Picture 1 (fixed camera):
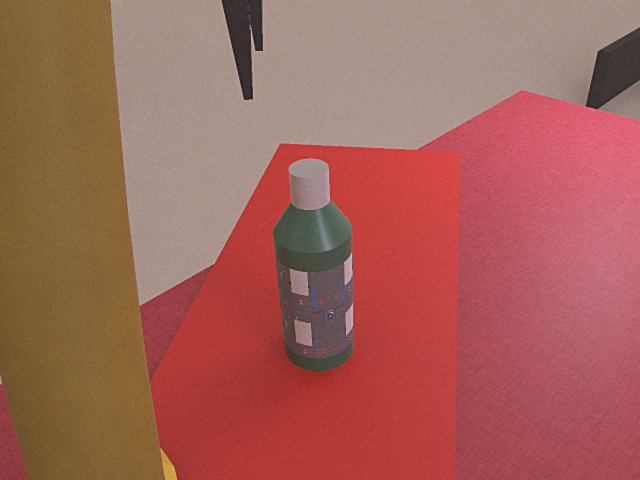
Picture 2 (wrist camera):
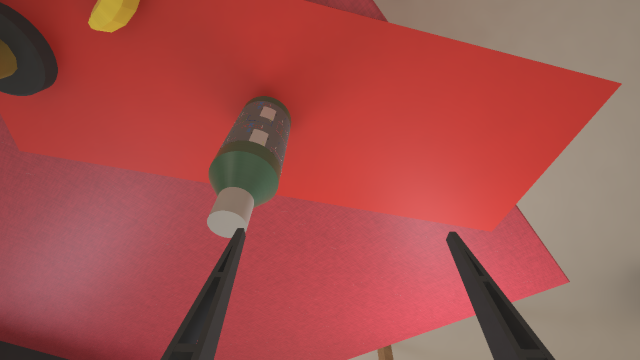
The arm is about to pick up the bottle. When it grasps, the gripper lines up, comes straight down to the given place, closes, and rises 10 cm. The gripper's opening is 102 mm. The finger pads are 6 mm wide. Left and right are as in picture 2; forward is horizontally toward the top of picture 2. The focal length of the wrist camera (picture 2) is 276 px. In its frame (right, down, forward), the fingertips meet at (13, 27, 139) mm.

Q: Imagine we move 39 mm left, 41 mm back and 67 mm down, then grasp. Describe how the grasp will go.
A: A finger hits the bottle on the way in.

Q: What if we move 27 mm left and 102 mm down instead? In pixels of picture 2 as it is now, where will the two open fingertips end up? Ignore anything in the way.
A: (240, 135) and (367, 137)

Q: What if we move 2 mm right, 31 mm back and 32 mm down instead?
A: (265, 228) and (419, 231)
